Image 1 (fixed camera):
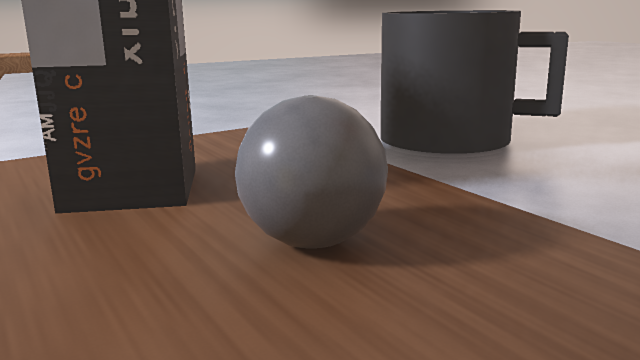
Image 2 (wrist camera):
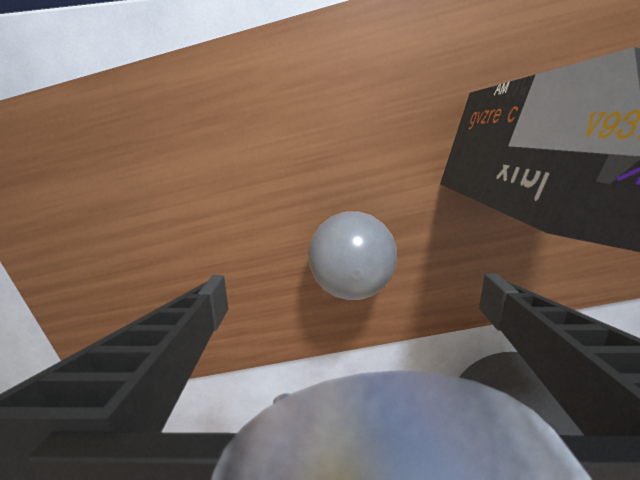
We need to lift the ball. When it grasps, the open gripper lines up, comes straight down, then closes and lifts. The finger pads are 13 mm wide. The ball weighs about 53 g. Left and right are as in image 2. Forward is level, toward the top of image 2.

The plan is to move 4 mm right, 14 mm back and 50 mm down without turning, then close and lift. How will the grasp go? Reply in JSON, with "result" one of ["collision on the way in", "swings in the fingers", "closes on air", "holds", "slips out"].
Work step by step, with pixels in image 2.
Open fingertips: [262, 272] and [443, 271]
Their height above the table: 47 mm
Way in: clear.
The fingers overlap it by 9 mm from their tips.
They meet a corner or a slope.
That's too steep for friction to hold.
Answer: {"result": "slips out"}

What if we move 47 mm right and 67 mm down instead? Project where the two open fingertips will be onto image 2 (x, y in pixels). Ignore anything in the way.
[336, 240] and [507, 238]

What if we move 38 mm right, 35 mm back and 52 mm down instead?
[320, 303] and [494, 303]
